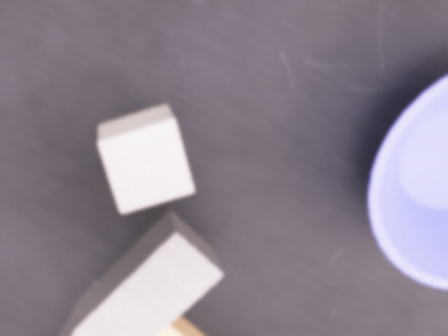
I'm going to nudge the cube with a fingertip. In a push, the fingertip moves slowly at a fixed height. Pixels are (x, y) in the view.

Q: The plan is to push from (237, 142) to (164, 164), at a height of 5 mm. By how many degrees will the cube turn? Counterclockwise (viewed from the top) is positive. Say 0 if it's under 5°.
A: -28
